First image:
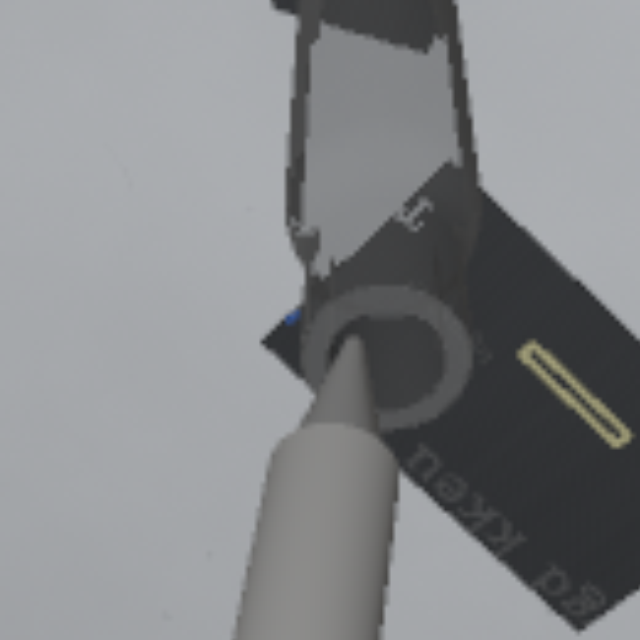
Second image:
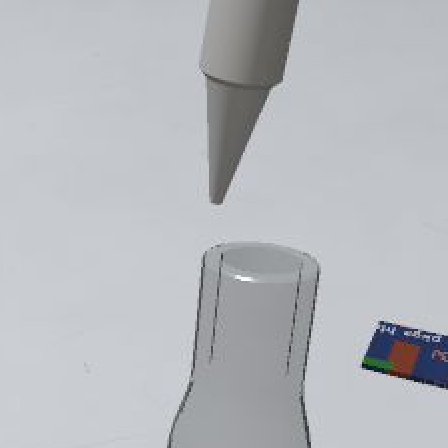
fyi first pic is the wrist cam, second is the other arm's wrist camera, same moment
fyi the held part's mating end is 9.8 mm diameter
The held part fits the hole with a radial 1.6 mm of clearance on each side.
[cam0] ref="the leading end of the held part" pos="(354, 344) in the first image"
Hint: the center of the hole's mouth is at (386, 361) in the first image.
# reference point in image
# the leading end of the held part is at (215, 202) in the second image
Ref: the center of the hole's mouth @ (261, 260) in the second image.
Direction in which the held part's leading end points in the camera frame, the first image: [0.15, -0.55, 0.82]
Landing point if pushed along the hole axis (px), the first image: (354, 291)
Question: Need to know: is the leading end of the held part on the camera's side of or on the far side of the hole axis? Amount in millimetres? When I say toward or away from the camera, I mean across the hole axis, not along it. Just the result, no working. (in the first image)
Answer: Camera's side, 8.9 mm
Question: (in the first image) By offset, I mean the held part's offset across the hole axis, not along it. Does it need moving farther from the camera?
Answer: Yes.
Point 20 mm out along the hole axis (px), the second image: (275, 137)
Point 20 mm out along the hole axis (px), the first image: (388, 470)
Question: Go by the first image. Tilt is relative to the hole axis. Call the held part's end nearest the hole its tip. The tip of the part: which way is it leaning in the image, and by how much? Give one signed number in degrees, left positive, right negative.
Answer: -5°
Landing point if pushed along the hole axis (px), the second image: (209, 265)
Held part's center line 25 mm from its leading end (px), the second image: (246, 39)
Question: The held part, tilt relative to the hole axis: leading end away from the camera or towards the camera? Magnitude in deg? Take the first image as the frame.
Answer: Towards, 4 degrees
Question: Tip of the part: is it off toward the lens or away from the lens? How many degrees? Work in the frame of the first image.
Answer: Toward the lens, 4°
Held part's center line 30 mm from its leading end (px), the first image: (322, 545)
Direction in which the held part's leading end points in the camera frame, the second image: [-0.13, 0.86, 0.50]
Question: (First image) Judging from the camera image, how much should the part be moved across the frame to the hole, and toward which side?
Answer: 3.4 mm toward the right
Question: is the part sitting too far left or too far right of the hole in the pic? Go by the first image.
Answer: too far left
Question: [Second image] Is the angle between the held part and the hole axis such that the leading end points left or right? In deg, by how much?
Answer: Left, 5 degrees
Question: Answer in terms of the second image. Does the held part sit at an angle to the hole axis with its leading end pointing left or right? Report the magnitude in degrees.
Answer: Left, 5 degrees
